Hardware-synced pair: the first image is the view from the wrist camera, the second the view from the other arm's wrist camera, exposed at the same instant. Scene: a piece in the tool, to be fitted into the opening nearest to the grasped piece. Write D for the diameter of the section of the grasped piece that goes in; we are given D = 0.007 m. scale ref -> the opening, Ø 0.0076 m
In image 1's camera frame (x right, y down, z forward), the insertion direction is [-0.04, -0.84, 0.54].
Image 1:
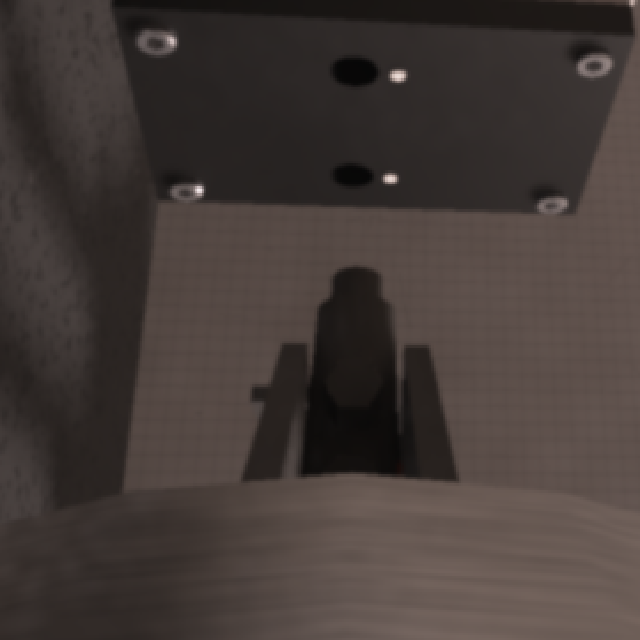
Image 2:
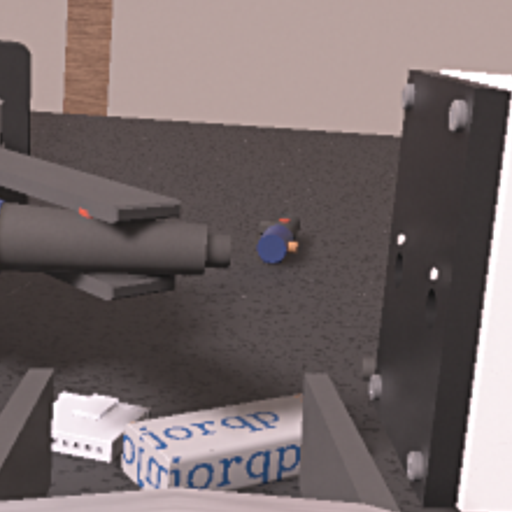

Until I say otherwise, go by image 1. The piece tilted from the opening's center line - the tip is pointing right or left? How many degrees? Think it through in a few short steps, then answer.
Tip at (357, 278)
20 mm back along its center line: (352, 418)
If it were straight, that would be at (352, 418)
The difference has a component of 0.1 px right
At about 7.99 px/mm, that's 0.1 / 7.99 = 0.0 mm
Its rear end leans asin(0.0 / 20) = 0° that way
So: 0°

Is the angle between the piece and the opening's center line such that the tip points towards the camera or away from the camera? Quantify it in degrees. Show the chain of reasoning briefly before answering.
Tip at (357, 278)
20 mm back along its center line: (352, 418)
If it were straight, that would be at (352, 418)
The difference has a component of 0.7 px towards the camera
At about 2.97 px/mm, that's 0.7 / 2.97 = 0.2 mm
Its rear end leans asin(0.2 / 20) = 1° that way, so its tip points away from the camera
So: Away, 1°
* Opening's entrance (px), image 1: (354, 71)
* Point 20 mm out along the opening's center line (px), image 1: (350, 181)
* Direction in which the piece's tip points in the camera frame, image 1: [-0.04, -0.83, 0.55]
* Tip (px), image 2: (230, 252)
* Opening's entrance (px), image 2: (398, 270)
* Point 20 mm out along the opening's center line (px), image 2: (304, 264)
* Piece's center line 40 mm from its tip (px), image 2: (30, 238)
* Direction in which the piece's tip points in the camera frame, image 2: [0.99, 0.07, 0.13]
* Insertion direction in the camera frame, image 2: [0.99, 0.07, 0.15]
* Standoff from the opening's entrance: 35.7 mm
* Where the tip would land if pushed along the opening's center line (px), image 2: (399, 262)
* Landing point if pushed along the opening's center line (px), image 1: (365, 72)
